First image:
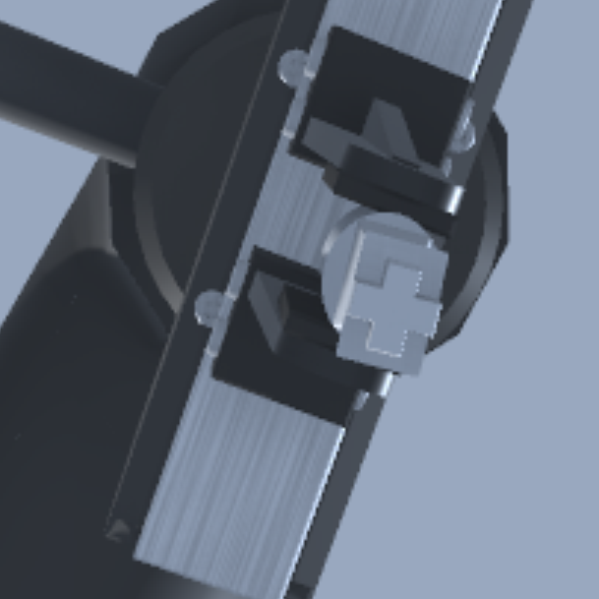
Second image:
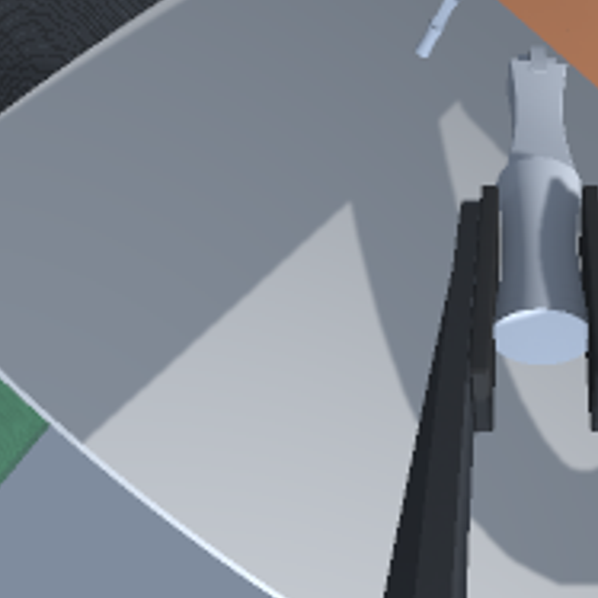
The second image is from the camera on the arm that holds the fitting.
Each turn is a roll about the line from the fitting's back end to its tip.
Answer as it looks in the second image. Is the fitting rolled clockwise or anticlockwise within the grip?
Clockwise

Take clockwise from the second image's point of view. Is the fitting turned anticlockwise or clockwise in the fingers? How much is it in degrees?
Clockwise, 6°

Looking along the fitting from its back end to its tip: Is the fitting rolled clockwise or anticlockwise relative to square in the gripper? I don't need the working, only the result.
Clockwise

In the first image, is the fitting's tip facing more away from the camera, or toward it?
Toward

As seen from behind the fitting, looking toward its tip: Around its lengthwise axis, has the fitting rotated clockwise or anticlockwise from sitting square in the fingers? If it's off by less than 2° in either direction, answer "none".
Clockwise
